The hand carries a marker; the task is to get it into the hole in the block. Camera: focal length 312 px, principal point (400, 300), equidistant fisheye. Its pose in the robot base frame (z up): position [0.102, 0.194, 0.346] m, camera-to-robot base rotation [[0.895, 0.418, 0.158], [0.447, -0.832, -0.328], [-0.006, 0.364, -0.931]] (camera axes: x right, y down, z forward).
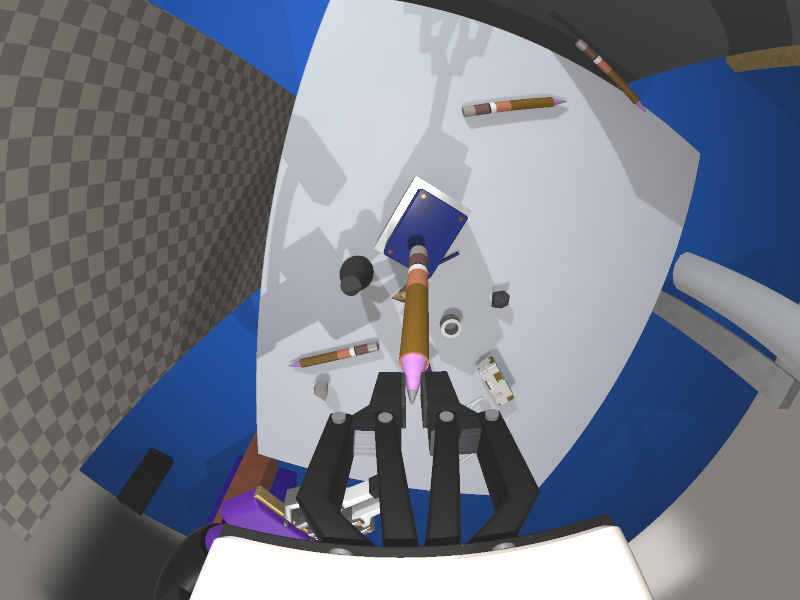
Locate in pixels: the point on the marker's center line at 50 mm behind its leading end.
(417, 285)
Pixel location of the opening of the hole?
(416, 243)
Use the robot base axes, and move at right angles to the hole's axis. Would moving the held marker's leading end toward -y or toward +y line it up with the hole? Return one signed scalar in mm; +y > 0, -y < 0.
-1.0
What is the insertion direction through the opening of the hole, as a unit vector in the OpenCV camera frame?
[0.01, -0.36, 0.93]
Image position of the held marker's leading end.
(418, 252)
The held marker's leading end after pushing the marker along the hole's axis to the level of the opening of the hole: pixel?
(416, 242)
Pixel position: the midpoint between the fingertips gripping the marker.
(412, 384)
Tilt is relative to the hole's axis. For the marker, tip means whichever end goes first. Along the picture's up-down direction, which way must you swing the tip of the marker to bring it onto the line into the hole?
Downward
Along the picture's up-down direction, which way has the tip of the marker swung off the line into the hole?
Upward
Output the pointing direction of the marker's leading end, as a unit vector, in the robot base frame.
[-0.03, 0.20, -0.98]
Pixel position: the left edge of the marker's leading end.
(411, 252)
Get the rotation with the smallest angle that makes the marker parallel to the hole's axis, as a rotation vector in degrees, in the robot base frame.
[-11, -2, 0]
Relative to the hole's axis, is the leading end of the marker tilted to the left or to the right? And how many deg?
right, 4°
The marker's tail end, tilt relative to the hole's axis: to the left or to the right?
left
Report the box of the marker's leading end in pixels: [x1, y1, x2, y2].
[411, 246, 426, 259]
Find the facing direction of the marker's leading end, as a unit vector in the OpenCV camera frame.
[0.07, -0.53, 0.84]
